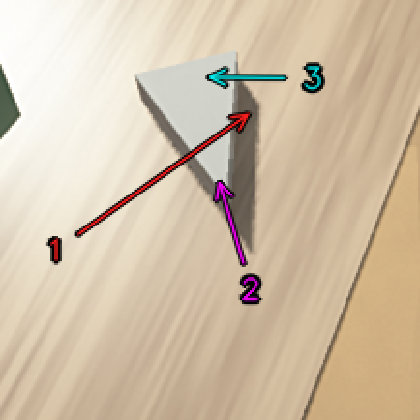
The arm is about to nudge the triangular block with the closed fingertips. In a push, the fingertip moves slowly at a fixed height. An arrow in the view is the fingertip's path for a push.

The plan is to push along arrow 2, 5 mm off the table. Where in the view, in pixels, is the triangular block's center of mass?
[200, 117]

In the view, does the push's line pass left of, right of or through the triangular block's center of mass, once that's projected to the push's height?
Through it

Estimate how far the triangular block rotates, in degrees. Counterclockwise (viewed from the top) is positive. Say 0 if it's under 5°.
0
